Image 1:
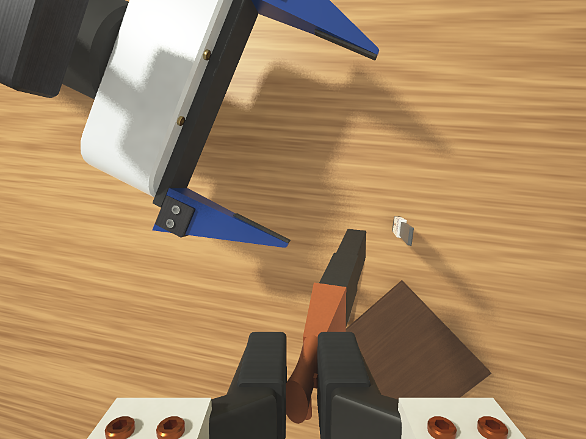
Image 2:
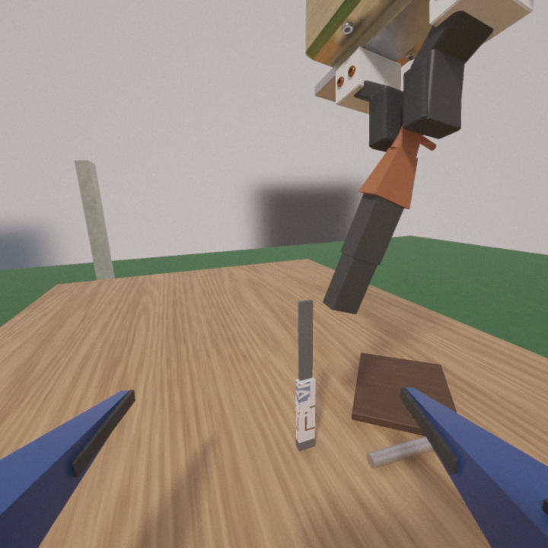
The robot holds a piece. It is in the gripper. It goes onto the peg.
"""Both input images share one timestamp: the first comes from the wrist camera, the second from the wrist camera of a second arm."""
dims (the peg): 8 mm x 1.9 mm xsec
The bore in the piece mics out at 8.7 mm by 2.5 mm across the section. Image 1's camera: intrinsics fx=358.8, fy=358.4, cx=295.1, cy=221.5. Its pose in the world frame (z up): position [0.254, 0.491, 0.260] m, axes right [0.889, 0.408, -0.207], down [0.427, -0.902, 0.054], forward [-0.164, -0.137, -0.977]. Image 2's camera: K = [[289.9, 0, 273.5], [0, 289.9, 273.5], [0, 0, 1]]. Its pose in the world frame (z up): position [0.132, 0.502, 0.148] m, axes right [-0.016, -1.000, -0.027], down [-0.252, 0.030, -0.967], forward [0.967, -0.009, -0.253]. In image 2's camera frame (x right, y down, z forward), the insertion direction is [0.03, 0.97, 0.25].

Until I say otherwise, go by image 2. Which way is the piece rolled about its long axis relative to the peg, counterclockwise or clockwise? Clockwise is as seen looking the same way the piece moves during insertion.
counterclockwise

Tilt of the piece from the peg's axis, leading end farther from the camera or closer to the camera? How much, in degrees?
closer, 5°

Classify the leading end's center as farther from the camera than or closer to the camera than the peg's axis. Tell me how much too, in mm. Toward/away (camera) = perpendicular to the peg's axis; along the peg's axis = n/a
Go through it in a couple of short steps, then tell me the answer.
Leading end at (339, 308), peg at (305, 300)
Gap along the axis ≈ 2.9 mm
Pushed straight on, it lands at (339, 314)
Its miss has a component of 12.6 px closer to the camera
Scale that way ≈ 0.73 px/mm
Offset = 12.6 / 0.73 = 17.3 mm
So: closer, 17.3 mm

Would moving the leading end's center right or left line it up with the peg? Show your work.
Leading end at (339, 308), peg at (305, 300)
Gap along the axis ≈ 2.9 mm
Pushed straight on, it lands at (339, 314)
Its miss has a component of 33.6 px right
Scale that way ≈ 2.04 px/mm
Offset = 33.6 / 2.04 = 16.5 mm
So: left

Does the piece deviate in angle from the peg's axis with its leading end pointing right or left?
left
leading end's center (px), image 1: (356, 244)
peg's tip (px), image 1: (410, 236)
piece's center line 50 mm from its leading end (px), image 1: (330, 310)
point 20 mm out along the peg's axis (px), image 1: (416, 241)
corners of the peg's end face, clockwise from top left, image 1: (410, 228), (412, 228), (410, 244), (408, 244)
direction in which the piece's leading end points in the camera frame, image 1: [0.32, -0.38, 0.87]
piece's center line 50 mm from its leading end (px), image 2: (382, 203)
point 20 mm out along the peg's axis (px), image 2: (305, 263)
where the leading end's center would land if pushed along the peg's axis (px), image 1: (356, 243)
